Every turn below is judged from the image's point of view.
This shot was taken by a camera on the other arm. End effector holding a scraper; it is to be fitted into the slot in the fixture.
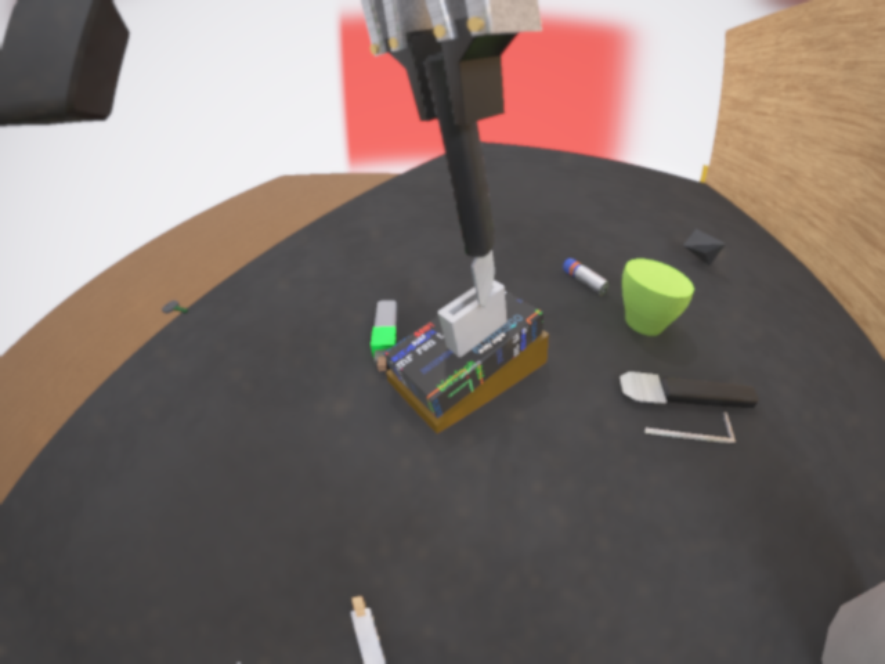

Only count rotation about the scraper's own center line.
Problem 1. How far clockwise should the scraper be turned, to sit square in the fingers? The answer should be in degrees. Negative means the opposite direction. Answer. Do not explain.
+30
